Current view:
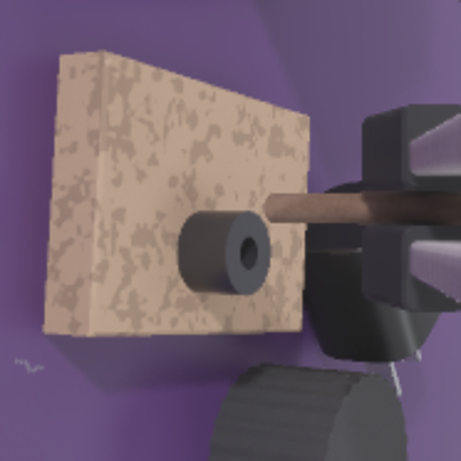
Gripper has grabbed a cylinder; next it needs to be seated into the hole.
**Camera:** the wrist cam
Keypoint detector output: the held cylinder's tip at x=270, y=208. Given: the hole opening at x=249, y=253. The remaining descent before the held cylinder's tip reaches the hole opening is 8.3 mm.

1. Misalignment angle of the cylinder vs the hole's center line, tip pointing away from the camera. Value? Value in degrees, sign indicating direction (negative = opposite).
0

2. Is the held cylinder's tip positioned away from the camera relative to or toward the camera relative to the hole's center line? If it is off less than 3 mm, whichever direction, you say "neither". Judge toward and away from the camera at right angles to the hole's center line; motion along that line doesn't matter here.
Toward

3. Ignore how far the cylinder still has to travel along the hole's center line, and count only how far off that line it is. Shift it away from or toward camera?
Away

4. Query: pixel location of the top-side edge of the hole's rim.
x=249, y=236

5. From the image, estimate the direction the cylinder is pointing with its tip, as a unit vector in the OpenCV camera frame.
[-0.83, 0.00, 0.55]

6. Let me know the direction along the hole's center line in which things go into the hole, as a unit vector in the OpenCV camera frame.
[-0.83, 0.00, 0.56]

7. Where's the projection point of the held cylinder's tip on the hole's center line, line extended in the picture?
x=292, y=254
